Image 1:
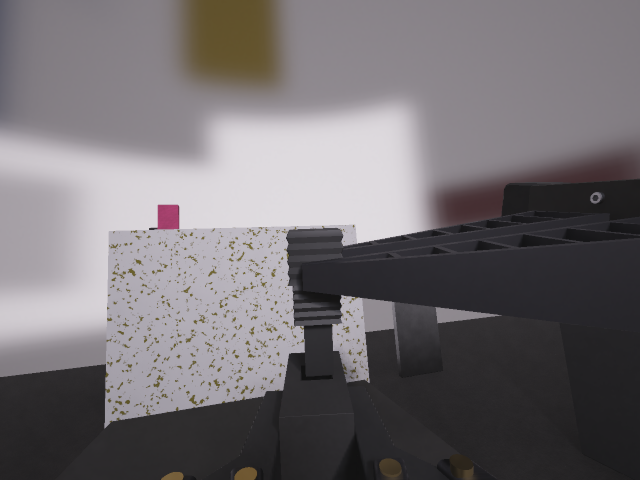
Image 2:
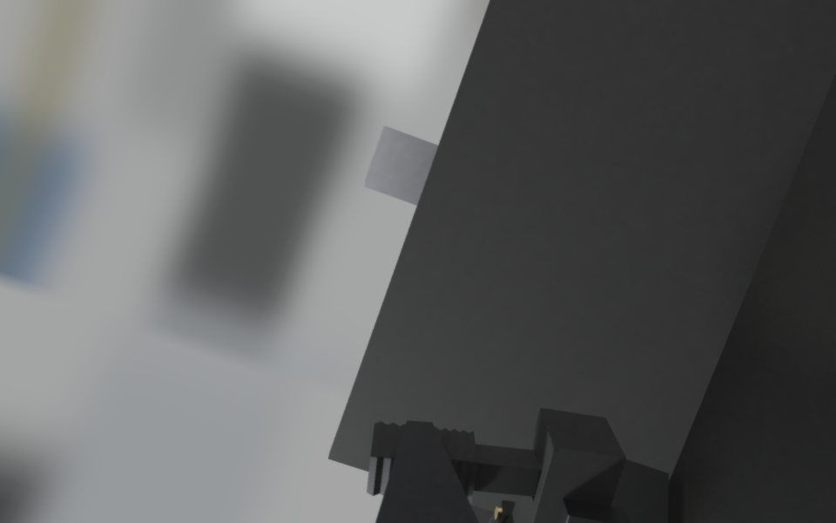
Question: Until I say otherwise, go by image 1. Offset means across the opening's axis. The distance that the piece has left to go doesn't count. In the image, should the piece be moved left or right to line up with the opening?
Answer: Left

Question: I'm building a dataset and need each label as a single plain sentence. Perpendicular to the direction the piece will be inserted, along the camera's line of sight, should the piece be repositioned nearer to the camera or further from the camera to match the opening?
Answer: It should be repositioned nearer to the camera.

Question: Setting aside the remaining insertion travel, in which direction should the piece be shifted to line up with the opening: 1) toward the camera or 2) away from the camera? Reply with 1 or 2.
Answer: 1

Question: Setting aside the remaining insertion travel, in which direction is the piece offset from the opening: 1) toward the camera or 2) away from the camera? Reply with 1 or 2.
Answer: 2

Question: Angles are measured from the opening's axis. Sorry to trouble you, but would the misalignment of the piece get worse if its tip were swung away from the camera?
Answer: Yes
